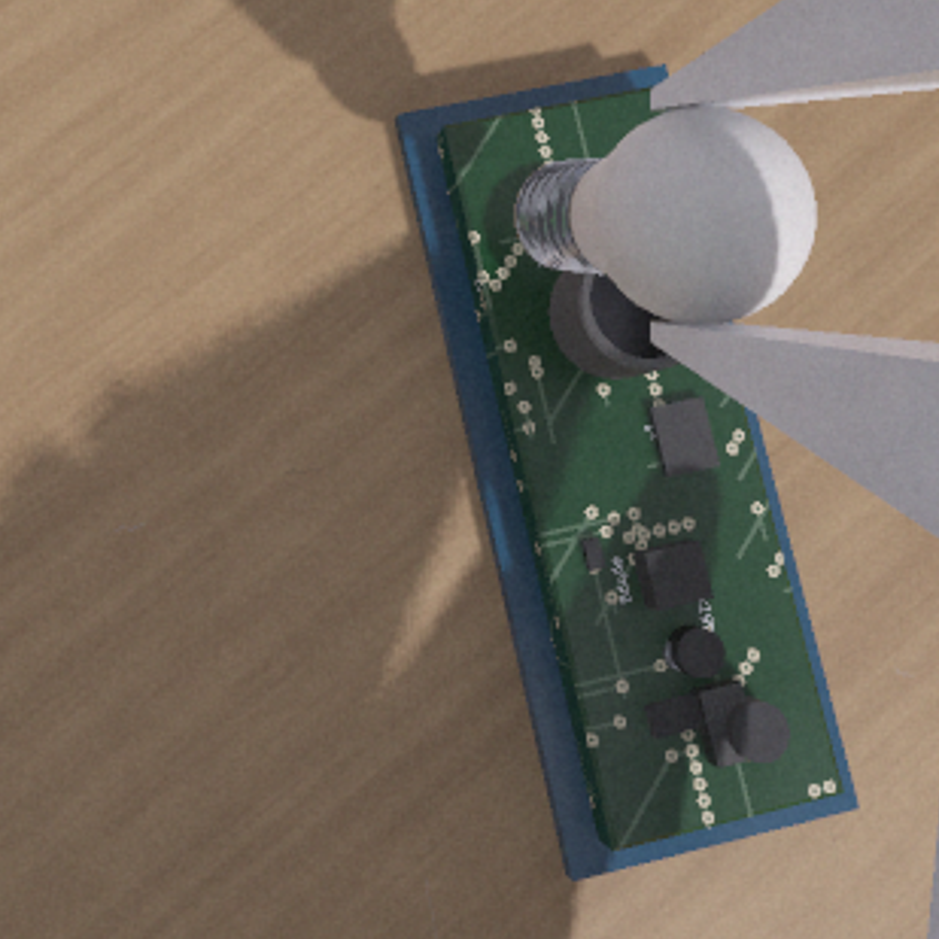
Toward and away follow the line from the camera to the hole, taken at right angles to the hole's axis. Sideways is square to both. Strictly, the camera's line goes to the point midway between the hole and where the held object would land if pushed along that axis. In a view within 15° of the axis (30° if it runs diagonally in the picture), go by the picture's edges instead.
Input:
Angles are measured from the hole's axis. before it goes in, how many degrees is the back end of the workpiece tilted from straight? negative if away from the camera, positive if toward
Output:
-9°
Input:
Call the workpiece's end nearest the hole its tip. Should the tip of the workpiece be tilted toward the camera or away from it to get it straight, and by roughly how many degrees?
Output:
Away from the camera, 9°
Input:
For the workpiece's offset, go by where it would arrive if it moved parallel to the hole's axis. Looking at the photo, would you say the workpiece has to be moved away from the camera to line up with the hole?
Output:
Yes
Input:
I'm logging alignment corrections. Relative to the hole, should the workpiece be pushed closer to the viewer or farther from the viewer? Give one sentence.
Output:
It should be pushed farther from the viewer.
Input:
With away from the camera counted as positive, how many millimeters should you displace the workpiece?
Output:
6.2 mm
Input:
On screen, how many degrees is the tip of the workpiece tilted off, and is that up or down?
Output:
16°, up
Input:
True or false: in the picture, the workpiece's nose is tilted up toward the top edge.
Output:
True
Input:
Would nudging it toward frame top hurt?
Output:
Yes
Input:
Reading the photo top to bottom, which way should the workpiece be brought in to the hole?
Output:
Toward the bottom
